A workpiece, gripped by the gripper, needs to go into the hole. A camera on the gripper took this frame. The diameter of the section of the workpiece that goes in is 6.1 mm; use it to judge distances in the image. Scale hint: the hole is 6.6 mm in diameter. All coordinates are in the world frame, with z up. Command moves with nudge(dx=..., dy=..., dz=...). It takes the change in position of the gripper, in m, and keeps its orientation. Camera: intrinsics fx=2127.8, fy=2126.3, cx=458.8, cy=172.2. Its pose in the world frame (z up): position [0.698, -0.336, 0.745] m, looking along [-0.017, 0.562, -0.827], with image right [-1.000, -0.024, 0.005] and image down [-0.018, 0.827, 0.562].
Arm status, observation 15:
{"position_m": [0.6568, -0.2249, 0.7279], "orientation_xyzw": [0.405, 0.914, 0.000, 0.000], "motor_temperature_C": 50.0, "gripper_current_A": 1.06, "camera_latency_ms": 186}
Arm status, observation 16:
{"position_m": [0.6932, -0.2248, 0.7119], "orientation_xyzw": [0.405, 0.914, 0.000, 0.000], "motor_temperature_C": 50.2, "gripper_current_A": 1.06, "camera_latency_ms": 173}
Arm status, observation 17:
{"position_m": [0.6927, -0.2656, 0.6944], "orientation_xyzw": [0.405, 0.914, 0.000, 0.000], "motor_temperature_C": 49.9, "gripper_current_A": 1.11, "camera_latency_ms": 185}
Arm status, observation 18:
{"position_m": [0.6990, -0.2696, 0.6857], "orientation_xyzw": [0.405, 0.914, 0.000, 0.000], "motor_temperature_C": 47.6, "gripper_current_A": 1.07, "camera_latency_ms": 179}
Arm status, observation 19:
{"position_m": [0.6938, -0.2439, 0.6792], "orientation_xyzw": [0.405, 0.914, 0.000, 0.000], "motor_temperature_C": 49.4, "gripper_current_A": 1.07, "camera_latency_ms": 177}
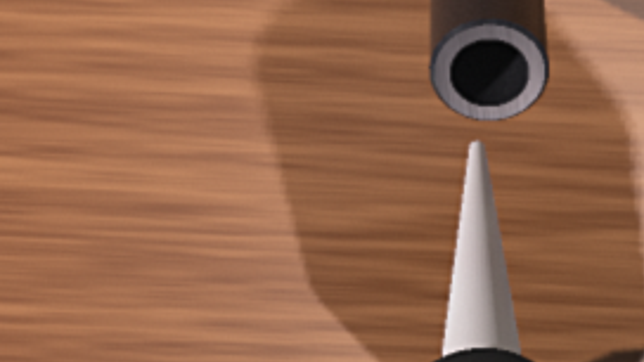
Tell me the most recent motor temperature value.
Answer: 49.4 C
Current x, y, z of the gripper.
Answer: [0.6938, -0.2439, 0.6792]
